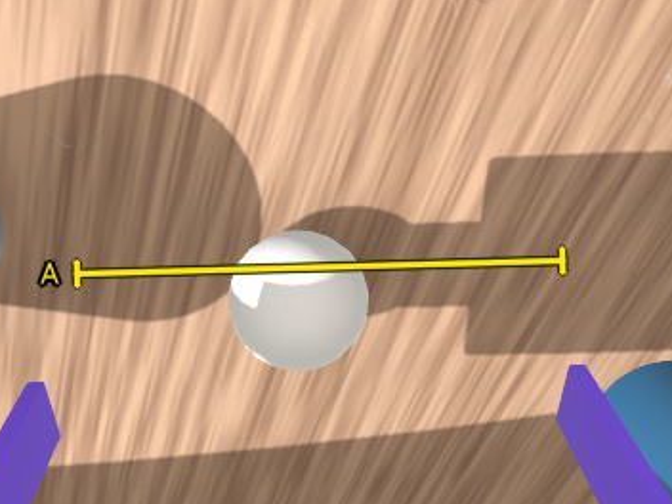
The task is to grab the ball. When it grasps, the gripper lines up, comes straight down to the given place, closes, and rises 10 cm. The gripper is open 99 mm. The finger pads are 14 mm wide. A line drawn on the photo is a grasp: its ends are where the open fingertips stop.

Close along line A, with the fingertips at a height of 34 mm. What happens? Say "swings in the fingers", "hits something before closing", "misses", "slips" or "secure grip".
misses
